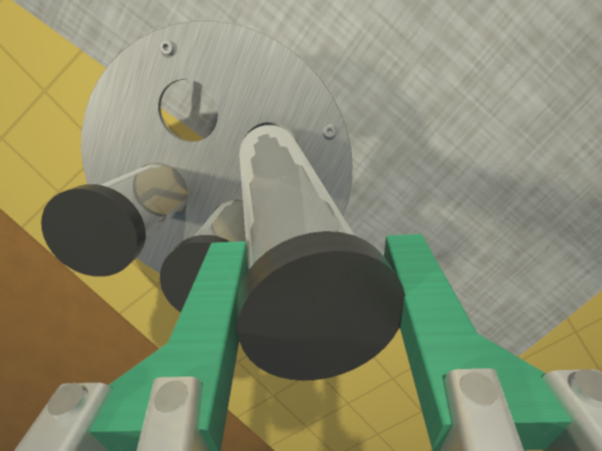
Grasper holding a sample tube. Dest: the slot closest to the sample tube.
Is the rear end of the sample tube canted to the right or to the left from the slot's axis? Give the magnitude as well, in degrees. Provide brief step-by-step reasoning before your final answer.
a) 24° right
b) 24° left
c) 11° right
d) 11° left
Tip at (269, 154)
50 mm back along its center line: (284, 200)
If it were straight, that would be at (251, 179)
The difference has a component of 31.4 px to the right
At about 3.16 px/mm, that's 31.4 / 3.16 = 9.9 mm
Its rear end leans asin(9.9 / 50) = 11° that way, so its tip points to the left
Answer: c
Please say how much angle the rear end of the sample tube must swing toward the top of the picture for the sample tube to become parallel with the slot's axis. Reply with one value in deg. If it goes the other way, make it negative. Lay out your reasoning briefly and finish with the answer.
Tip at (269, 154)
50 mm back along its center line: (284, 200)
If it were straight, that would be at (251, 179)
The difference has a component of 22.1 px toward the bottom of the picture
At about 3.08 px/mm, that's 22.1 / 3.08 = 7.2 mm
Its rear end leans asin(7.2 / 50) = 8° that way, so its tip points toward the top of the picture
Answer: 8
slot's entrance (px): (270, 152)
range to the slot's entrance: 16.4 cm
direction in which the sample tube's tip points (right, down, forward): [-0.18, -0.48, 0.86]
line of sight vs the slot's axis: 10°
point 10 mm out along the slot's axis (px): (268, 155)
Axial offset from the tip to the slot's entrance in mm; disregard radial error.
Unclear from nearly end-on: roughly 4 to 21 mm. A side view would settle it.
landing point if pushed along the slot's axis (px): (271, 152)
